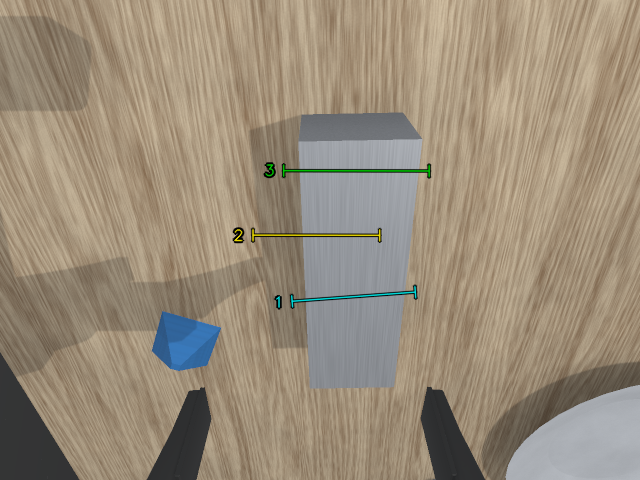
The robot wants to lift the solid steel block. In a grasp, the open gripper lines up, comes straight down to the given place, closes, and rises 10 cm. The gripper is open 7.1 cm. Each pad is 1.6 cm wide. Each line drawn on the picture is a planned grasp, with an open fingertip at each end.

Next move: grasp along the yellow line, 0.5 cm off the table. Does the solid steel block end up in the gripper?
No
